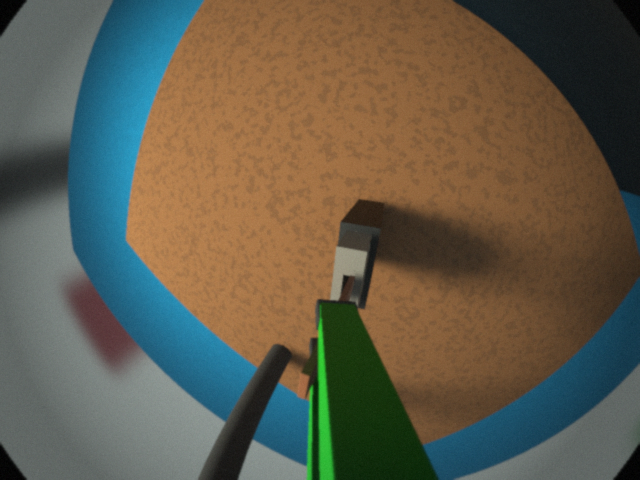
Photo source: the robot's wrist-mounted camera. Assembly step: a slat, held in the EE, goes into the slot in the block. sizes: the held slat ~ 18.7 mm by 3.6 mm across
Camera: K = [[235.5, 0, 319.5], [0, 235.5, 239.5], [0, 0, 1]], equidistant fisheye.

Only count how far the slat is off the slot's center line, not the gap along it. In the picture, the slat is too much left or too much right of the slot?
Too much right
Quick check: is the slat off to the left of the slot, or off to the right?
It's off to the right.
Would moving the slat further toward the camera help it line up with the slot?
No
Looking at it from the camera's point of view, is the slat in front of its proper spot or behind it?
front
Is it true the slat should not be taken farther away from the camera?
No
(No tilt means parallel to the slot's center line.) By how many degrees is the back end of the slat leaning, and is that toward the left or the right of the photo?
2.0°, toward the left.
